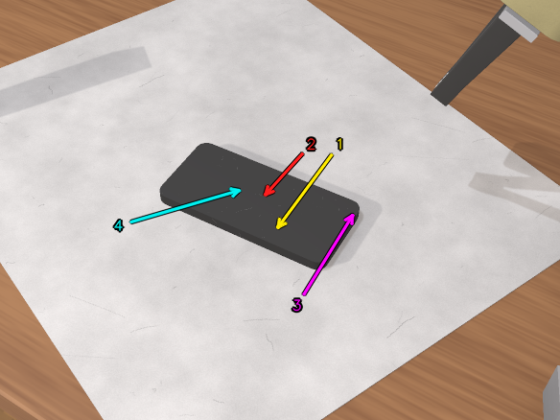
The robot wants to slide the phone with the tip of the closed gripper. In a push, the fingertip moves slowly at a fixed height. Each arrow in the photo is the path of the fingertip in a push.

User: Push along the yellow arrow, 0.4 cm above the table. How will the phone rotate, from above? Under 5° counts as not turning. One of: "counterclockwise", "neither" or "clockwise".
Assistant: clockwise
